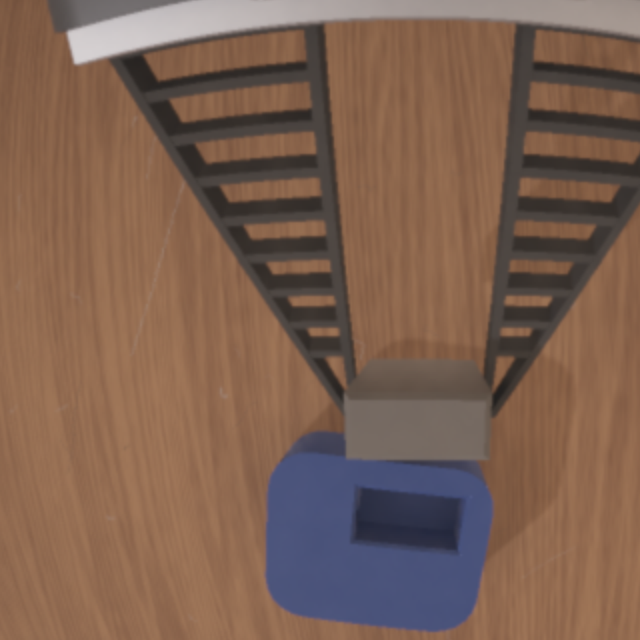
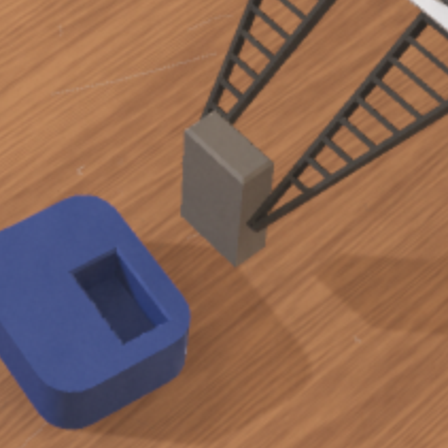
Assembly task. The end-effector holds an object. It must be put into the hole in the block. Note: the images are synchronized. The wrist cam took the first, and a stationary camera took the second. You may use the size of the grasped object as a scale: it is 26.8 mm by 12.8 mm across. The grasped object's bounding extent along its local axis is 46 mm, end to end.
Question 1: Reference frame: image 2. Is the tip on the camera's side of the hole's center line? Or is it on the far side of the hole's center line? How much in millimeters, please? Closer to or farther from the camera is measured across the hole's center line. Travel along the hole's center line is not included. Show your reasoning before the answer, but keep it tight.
Image 2: tip at (222, 233), hole at (120, 295)
Image 1: tip at (421, 382), hole at (409, 521)
Let g be the gap along the axis, d the offset away from image 2's camera, and s the offset to the right in image 2
s ≈ 30.6 mm
In image 2 it looks 21.8 mm out along the axis: 0.54 g + 0.84 d - 0.04 s = 21.8
In image 1 it looks -35.7 mm out along the axis: 0.4 g - 0.64 d - 0.66 s = -35.7
Solving: g = 2.5 mm, d = 25.8 mm
=> Far side, 25.8 mm
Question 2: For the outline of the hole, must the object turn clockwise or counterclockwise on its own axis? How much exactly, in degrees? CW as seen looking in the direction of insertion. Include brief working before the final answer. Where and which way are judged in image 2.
Across its tip, its midline runs from (197, 210) to (247, 257)
Matched to the hole, that would run from (201, 207) to (243, 259)
So it's rolled about 7° counterclockwise
=> Clockwise, 7°
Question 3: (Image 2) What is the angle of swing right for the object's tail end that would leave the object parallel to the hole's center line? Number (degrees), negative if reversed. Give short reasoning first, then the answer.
Tip at (222, 233)
30 mm back along its center line: (226, 176)
If it were straight, that would be at (229, 177)
The difference has a component of 3.3 px left
At about 3.23 px/mm, that's 3.3 / 3.23 = 1.0 mm
Its tail end leans asin(1.0 / 30) = 2° that way, so its tip points right
=> 2
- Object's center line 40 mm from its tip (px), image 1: (418, 420)
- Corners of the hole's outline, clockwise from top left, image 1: (358, 487), (466, 500), (458, 552), (353, 540)
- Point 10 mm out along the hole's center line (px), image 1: (408, 535)
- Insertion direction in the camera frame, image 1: [-0.01, -0.23, 0.97]
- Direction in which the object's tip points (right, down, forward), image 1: [0.02, -0.24, 0.97]
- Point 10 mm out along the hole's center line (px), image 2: (121, 278)
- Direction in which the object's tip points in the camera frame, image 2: [-0.01, 0.58, 0.82]
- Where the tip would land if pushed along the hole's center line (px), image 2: (221, 237)
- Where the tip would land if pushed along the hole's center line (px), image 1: (421, 381)
